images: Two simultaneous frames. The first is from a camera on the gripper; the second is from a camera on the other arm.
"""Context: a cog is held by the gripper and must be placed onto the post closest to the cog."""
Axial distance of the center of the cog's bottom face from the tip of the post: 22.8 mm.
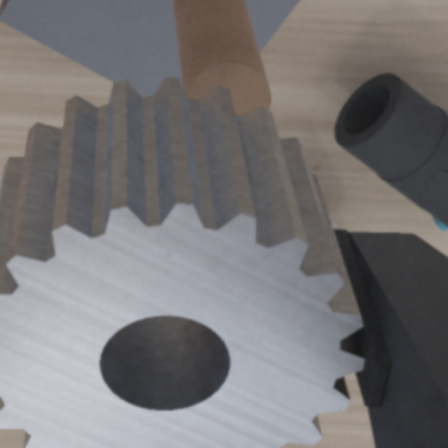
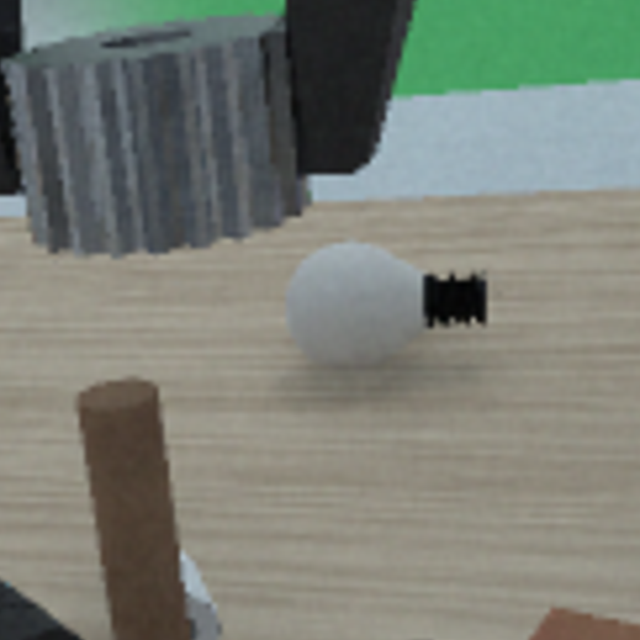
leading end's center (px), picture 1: (157, 219)
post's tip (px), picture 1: (227, 101)
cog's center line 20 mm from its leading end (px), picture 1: (164, 351)
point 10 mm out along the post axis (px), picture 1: (235, 142)
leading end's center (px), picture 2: (169, 217)
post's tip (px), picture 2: (116, 393)
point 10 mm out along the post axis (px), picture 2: (106, 322)
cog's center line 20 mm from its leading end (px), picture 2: (149, 54)
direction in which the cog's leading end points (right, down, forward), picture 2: [0.14, 0.91, 0.39]
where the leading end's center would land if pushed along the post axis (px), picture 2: (190, 387)
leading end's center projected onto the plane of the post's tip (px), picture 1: (151, 114)
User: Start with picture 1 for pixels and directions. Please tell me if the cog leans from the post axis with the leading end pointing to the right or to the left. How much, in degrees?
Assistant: 0°
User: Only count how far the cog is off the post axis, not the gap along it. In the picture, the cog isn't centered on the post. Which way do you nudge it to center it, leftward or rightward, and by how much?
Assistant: Rightward, 9.9 mm
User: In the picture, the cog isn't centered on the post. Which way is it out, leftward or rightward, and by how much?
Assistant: Leftward, 9.9 mm
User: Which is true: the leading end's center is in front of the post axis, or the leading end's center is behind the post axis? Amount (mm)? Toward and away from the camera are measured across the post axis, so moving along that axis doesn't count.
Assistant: behind, 0.6 mm
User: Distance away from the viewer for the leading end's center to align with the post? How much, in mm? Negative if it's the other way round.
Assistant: -0.6
